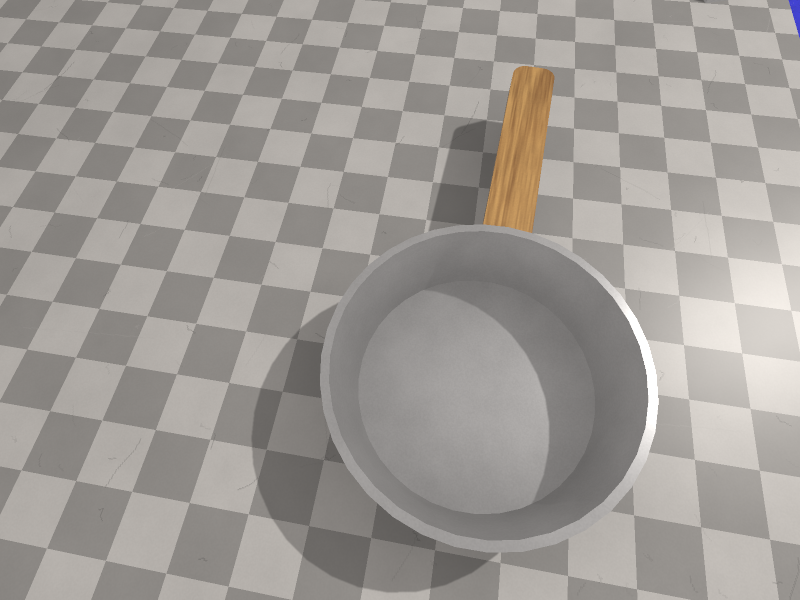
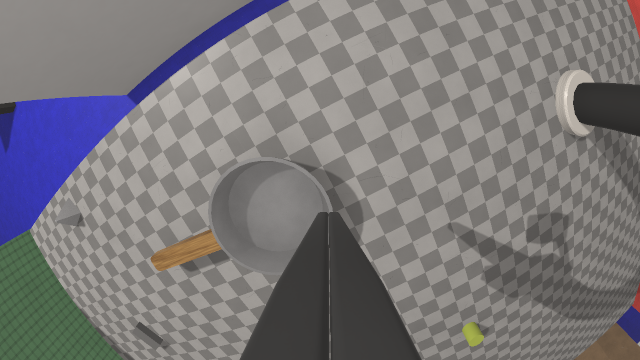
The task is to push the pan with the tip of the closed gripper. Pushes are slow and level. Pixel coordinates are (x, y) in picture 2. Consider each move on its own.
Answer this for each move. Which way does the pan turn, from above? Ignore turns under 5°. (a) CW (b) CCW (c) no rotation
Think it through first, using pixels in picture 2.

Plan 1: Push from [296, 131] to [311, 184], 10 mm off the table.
Center of mass: [264, 215]
Looking along the push, its line passes 57 mm left of the center of mass.
Pushing on the left turns it clockwise.
Answer: a

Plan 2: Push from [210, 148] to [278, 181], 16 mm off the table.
Center of mass: [264, 215]
Looking along the push, its line passes 42 mm left of the center of mass.
Pushing on the left turns it clockwise.
Answer: a

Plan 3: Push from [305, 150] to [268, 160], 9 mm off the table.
Center of mass: [264, 215]
Looking along the push, its line passes 56 mm right of the center of mass.
Pushing on the right turns it counterclockwise.
Answer: b

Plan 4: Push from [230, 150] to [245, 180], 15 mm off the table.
Center of mass: [264, 215]
The line of the push goes through the center of mass.
That leaves almost no lever to turn it.
Answer: c

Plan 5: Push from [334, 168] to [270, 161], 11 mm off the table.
Center of mass: [264, 215]
Looking along the push, its line passes 58 mm right of the center of mass.
Pushing on the right turns it counterclockwise.
Answer: b
